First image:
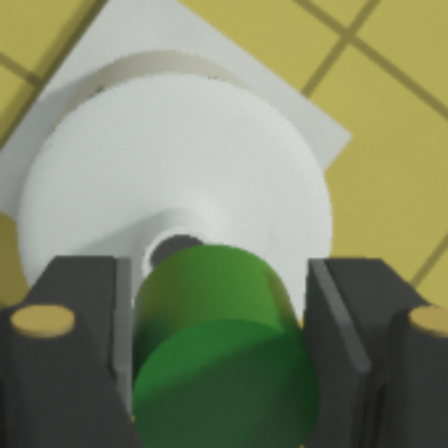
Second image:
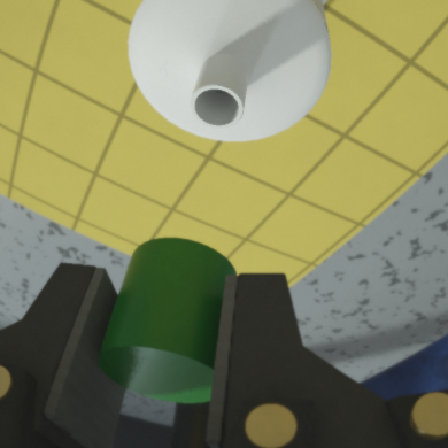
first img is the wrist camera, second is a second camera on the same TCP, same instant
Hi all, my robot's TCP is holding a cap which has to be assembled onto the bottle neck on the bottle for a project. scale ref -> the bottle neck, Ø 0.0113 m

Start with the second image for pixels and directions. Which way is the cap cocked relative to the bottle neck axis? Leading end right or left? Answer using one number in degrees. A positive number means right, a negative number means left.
1.8
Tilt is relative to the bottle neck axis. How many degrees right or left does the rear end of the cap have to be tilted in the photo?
1.8° right.
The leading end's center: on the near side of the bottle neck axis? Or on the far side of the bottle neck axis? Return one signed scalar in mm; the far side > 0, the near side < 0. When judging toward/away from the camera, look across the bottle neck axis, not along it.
4.9
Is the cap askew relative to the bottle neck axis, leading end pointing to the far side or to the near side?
Far side
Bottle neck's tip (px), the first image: [181, 266]
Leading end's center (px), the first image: [211, 318]
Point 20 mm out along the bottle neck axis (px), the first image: [189, 311]
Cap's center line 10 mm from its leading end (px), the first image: [219, 362]
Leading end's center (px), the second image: [183, 273]
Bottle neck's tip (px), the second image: [216, 107]
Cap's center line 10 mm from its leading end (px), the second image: [171, 327]
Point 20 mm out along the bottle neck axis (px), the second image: [201, 176]
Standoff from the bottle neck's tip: 36.4 mm
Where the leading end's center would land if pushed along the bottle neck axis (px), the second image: [213, 126]
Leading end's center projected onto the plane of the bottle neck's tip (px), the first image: [191, 233]
